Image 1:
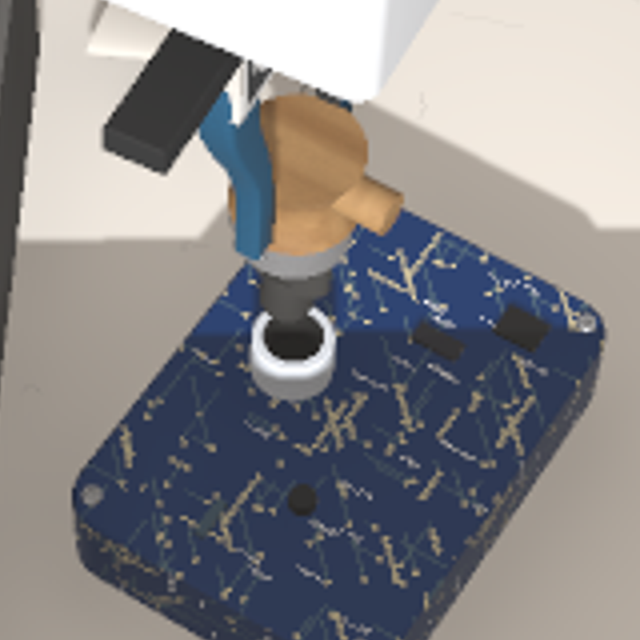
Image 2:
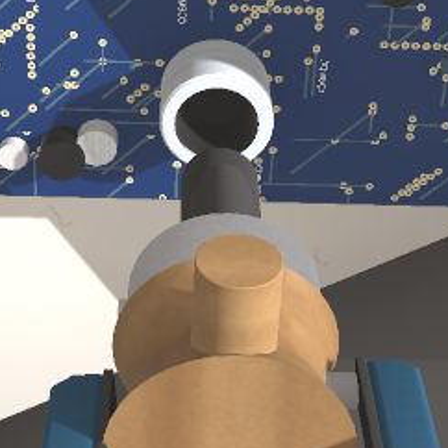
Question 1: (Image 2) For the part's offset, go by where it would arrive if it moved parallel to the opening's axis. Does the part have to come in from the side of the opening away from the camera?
Yes
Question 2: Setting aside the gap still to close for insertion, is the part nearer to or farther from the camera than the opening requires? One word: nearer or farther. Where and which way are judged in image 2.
farther
